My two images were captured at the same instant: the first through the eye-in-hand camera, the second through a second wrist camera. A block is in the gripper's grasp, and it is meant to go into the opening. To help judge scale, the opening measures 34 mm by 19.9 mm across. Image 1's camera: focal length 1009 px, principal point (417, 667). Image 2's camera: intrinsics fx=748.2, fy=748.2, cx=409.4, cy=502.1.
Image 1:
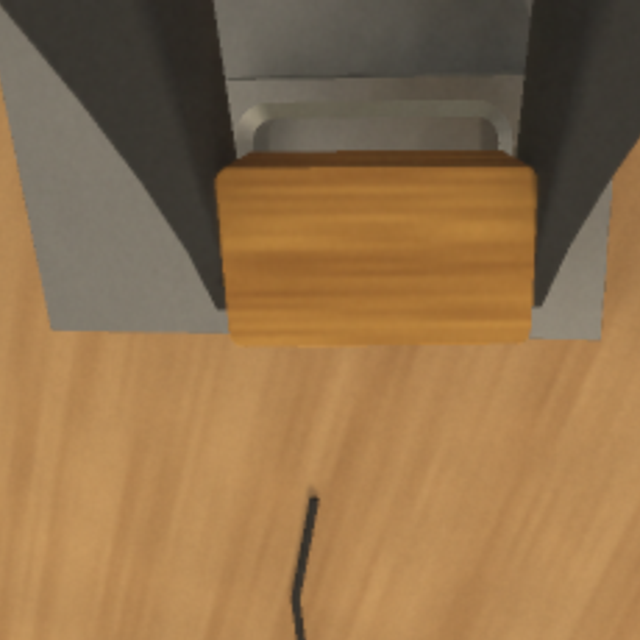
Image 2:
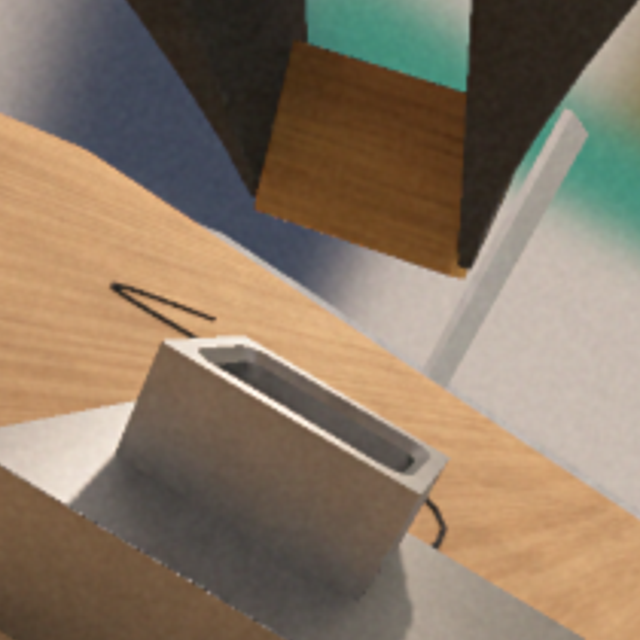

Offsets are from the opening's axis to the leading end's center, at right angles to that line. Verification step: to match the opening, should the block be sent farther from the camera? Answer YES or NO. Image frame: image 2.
NO
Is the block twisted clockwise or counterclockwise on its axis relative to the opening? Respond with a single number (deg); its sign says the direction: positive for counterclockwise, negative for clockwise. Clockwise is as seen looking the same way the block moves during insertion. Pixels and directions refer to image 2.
-1
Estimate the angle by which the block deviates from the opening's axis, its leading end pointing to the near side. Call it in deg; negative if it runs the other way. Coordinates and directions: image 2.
1
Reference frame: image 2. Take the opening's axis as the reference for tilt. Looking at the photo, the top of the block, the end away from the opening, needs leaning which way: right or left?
right
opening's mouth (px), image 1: (373, 200)
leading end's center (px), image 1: (378, 229)
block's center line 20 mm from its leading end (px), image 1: (379, 255)
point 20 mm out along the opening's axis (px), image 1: (343, 222)
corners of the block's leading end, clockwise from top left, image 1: (240, 151), (511, 149), (505, 301), (253, 304)
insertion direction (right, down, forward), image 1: [0.15, -0.52, 0.84]
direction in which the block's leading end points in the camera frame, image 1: [-0.04, -0.51, 0.86]
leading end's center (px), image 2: (364, 246)
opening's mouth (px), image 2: (321, 405)
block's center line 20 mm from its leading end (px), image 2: (404, 105)
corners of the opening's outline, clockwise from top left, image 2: (203, 355), (255, 349), (423, 448), (399, 471)
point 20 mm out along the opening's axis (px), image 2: (379, 292)
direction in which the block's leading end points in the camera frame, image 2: [-0.31, 0.90, 0.31]
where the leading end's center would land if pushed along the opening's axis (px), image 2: (293, 389)
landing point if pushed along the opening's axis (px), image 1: (410, 200)
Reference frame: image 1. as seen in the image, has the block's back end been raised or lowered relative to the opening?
it's been raised.
